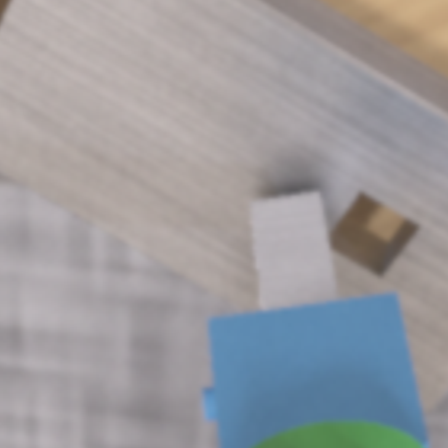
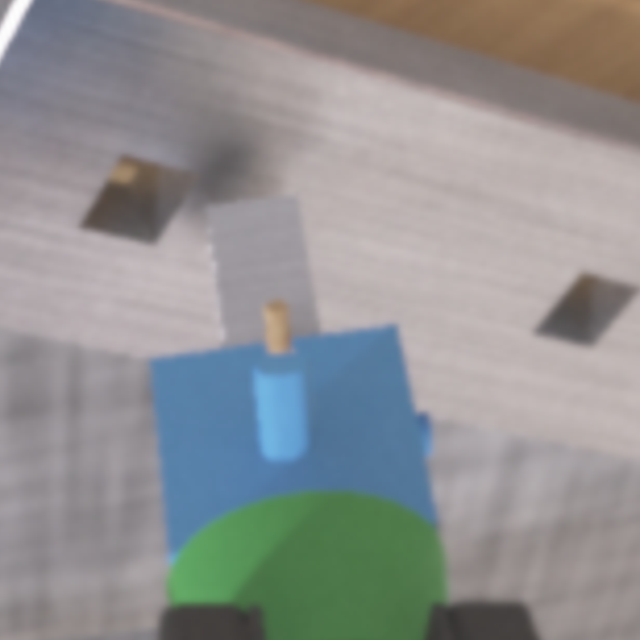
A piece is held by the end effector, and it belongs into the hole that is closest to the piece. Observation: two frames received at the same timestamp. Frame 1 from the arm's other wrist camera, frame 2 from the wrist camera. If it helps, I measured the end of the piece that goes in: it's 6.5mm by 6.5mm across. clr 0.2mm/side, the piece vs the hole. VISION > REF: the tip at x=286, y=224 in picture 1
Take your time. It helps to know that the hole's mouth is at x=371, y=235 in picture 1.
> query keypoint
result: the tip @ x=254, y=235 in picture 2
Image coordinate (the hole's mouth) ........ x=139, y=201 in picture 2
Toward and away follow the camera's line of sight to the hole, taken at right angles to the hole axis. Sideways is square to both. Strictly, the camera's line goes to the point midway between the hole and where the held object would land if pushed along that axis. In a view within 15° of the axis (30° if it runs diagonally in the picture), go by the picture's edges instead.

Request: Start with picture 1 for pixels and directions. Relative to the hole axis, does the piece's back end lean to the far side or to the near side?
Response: far side
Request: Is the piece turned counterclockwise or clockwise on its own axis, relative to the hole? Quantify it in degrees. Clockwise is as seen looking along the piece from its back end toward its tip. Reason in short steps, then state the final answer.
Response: Across its tip, its midline runs from x=252, y=228 to x=321, y=219
Matched to the hole, that would run from x=257, y=211 to x=316, y=236
So it's rolled about 35° counterclockwise
=> counterclockwise, 35°
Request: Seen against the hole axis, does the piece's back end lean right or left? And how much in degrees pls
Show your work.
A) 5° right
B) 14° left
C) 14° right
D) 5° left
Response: Tip at x=286, y=224
30 mm back along its center line: x=319, y=439
If it were straight, that would be at x=237, y=406
The difference has a component of 87.5 px right
At about 12.12 px/mm, that's 87.5 / 12.12 = 7.2 mm
Its back end leans asin(7.2 / 30) = 14° that way, so its tip points left
=> C
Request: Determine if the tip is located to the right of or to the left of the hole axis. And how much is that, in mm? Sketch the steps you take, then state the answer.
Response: Tip at x=286, y=224, hole at x=371, y=235
Gap along the axis ≈ 3.3 mm
Pushed straight in, it lands at x=291, y=206
Its miss has a component of 84.1 px left
Scale that way ≈ 10.48 px/mm
Offset = 84.1 / 10.48 = 8.0 mm
=> left, 8.0 mm
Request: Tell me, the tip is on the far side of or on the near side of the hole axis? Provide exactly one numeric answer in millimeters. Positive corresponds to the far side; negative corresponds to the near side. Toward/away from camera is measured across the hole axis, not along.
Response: -1.3
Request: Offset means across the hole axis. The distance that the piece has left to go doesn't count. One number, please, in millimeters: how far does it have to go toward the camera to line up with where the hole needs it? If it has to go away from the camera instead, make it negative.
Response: -1.3 mm
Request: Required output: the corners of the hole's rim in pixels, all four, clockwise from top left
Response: x=360, y=190, x=421, y=226, x=381, y=278, x=322, y=243
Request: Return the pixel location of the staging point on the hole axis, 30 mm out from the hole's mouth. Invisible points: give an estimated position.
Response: x=334, y=416
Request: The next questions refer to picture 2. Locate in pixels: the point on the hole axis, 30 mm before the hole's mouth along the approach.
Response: x=269, y=501
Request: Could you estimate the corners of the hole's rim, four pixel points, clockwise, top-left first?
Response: x=122, y=153, x=201, y=174, x=155, y=246, x=77, y=228
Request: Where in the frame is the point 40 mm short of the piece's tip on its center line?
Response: x=312, y=626
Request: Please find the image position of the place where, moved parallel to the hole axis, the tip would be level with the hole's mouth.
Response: x=240, y=206
